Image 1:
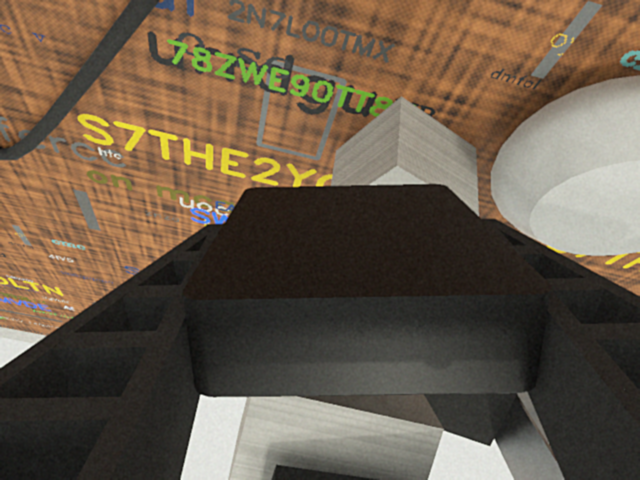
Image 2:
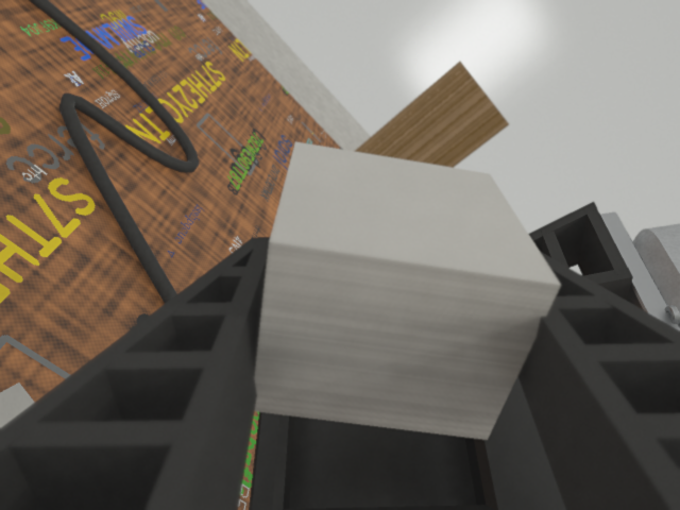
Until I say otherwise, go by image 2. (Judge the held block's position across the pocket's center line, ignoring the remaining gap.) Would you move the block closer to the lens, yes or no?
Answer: Yes
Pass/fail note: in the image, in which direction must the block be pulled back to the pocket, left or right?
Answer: Right
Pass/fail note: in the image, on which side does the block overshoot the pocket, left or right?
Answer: Left
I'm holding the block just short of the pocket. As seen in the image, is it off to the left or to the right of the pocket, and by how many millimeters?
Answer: To the left, 3 mm
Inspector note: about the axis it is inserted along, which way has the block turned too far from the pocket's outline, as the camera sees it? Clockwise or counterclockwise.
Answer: clockwise
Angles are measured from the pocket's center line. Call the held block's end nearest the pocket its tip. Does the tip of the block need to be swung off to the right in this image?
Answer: Yes.
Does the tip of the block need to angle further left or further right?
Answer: Further right
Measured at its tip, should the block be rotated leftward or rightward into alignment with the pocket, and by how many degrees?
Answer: Rightward, 11°
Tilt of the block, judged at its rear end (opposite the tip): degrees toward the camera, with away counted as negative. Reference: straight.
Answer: -17°
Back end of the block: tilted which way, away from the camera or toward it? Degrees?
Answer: Away from the camera, 17°
